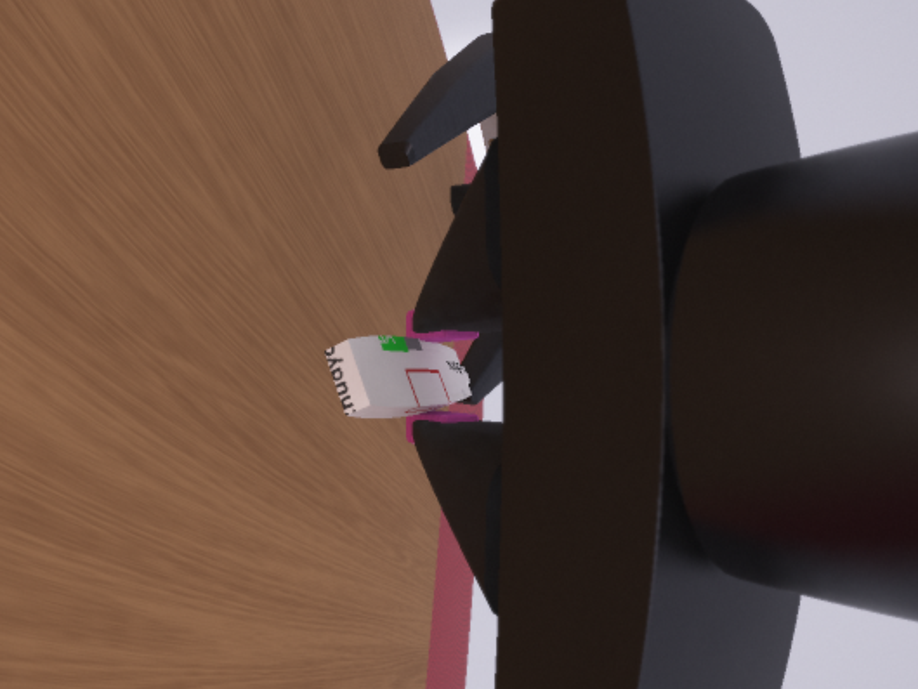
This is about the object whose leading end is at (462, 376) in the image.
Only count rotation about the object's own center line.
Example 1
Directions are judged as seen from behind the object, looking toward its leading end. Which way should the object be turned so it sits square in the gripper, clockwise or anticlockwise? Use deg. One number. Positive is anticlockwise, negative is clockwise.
-22
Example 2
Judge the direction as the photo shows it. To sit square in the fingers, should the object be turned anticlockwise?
No
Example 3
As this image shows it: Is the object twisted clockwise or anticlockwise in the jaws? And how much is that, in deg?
22° anticlockwise
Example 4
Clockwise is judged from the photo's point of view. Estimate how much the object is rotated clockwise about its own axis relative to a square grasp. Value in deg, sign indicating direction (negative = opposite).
-22
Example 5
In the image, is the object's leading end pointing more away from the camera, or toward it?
Away
